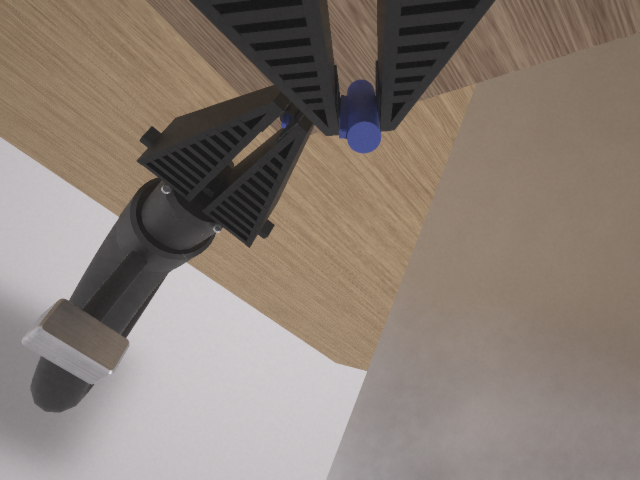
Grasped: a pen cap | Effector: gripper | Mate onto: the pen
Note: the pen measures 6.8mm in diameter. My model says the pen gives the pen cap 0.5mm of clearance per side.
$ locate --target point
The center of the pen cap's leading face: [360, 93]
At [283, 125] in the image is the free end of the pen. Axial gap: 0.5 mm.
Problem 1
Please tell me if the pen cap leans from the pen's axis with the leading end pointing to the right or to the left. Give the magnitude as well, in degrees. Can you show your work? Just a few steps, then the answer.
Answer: Leading end at [360, 93]
30 mm back along its center line: [363, 126]
If it were straight, that would be at [358, 122]
The difference has a component of 5.5 px to the right
At about 3.22 px/mm, that's 5.5 / 3.22 = 1.7 mm
Its back end leans asin(1.7 / 30) = 3° that way, so its leading end points to the left
Final answer: left, 3°
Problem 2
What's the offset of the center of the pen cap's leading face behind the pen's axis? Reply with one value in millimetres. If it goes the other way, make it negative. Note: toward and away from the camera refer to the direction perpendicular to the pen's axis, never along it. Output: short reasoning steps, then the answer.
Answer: Leading end at [360, 93], pen at [283, 125]
Gap along the axis ≈ 0.5 mm
Pushed straight on, it lands at [360, 92]
Its miss has a component of 54.0 px toward the viewer
Scale that way ≈ 2.6 px/mm
Offset = 54.0 / 2.6 = 20.8 mm
Final answer: -20.8
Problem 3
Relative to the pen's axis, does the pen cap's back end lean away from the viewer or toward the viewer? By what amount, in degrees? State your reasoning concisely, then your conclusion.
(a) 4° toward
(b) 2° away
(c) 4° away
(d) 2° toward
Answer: Leading end at [360, 93]
30 mm back along its center line: [363, 126]
If it were straight, that would be at [358, 122]
The difference has a component of 2.7 px away from the viewer
At about 3.15 px/mm, that's 2.7 / 3.15 = 0.9 mm
Its back end leans asin(0.9 / 30) = 2° that way, so its leading end points toward the viewer
Final answer: b
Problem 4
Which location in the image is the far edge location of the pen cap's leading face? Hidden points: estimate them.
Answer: [356, 106]
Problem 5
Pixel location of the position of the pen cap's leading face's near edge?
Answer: [365, 79]
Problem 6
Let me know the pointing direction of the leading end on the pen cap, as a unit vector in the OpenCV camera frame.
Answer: [0.05, -0.59, 0.80]
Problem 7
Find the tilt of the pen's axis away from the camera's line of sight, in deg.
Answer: 23°
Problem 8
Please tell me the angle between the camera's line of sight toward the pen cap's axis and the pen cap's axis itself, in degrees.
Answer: 19°
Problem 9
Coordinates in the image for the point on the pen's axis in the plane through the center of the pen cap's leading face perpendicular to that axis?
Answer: [283, 126]
